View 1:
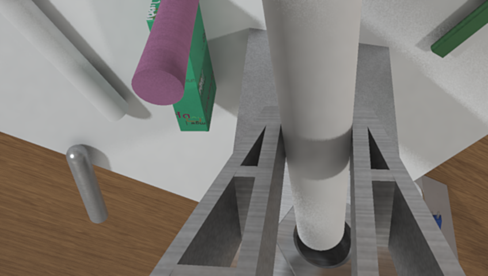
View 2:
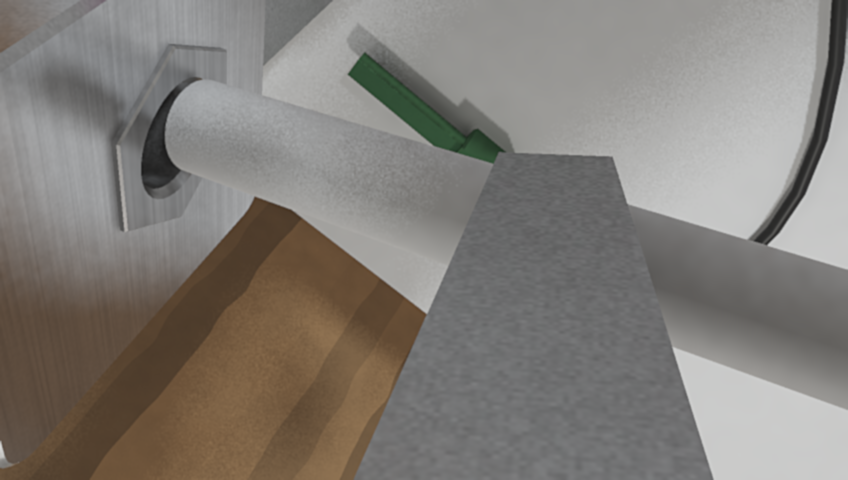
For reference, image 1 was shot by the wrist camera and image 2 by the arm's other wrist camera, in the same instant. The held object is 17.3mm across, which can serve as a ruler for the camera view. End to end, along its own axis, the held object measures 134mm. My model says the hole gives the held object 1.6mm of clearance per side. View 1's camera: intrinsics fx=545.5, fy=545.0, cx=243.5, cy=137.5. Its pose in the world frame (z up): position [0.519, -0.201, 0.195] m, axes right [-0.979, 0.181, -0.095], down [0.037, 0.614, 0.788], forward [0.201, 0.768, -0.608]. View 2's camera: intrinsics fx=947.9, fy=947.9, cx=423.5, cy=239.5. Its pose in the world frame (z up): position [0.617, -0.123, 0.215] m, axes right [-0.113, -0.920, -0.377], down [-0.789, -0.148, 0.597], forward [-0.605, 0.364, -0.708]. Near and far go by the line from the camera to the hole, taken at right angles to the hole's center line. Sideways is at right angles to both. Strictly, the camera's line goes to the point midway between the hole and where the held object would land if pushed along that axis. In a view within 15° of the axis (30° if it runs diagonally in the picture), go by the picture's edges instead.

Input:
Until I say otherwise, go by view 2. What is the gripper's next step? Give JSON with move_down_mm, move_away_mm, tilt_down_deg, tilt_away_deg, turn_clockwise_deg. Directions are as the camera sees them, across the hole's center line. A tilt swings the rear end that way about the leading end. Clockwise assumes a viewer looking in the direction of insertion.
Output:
{"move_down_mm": 3.5, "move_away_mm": -0.9, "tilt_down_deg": 2, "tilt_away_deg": 16, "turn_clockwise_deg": 0}
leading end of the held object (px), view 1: (320, 227)
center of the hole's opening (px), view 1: (324, 238)
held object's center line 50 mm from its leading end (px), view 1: (318, 172)
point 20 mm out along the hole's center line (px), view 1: (336, 212)
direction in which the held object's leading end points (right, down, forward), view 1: [0.14, 0.47, 0.87]
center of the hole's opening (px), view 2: (178, 138)
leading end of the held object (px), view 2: (200, 126)
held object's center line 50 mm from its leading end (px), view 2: (433, 202)
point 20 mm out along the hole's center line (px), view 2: (276, 177)
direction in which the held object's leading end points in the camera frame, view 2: [-0.85, -0.30, 0.44]
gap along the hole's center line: 2.5 mm
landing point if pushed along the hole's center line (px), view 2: (188, 121)
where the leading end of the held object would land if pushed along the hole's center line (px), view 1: (319, 230)
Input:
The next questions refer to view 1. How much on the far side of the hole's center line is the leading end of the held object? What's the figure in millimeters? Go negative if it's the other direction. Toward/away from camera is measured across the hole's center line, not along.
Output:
2.2
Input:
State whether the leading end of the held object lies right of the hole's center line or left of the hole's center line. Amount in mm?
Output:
left, 3.0 mm
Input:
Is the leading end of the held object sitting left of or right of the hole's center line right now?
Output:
left
